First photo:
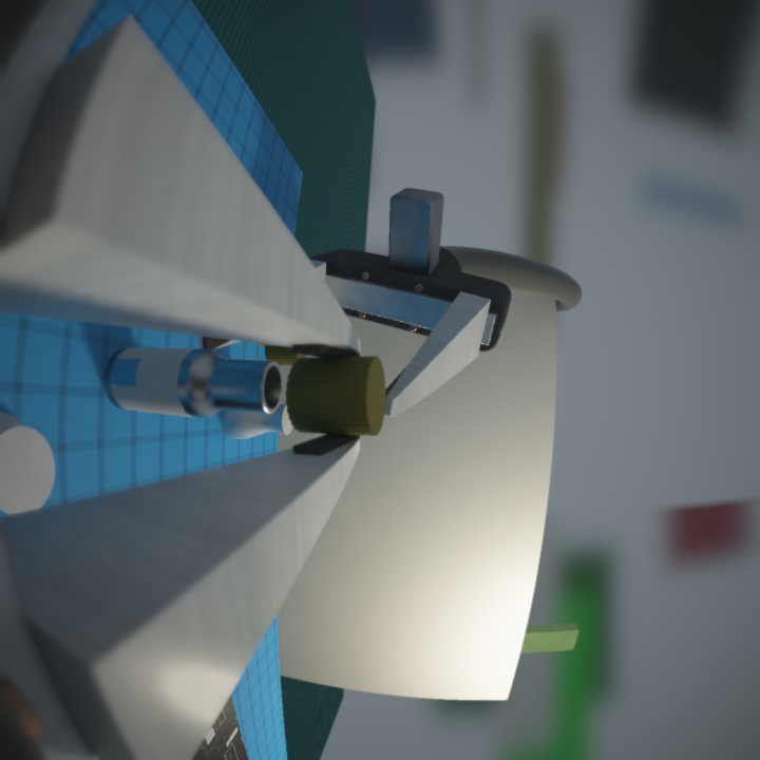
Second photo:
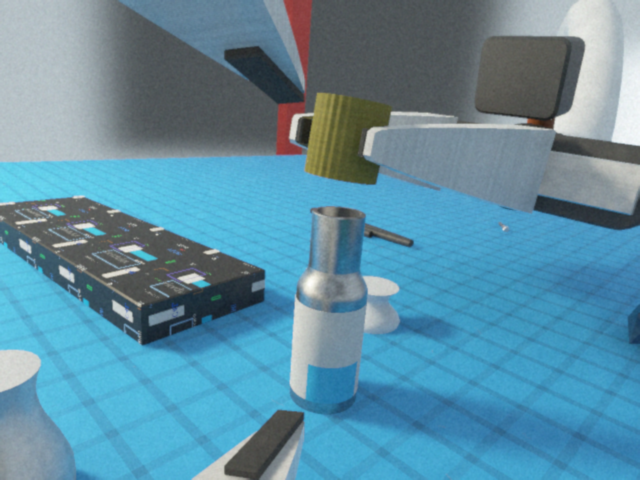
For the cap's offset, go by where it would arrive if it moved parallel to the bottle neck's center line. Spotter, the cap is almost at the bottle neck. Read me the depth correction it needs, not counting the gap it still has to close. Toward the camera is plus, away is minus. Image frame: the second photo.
+2.0 mm
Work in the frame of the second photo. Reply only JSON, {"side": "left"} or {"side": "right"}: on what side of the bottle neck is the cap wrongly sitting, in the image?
{"side": "left"}
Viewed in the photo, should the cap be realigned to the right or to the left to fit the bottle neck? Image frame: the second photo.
Right
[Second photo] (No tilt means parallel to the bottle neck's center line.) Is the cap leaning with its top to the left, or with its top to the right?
Top to the right
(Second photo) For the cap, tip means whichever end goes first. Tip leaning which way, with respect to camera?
Toward the camera.
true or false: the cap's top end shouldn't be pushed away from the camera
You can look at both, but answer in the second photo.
true
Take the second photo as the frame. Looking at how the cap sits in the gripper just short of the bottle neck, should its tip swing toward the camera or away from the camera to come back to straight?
Its tip should swing 3° away from the camera.
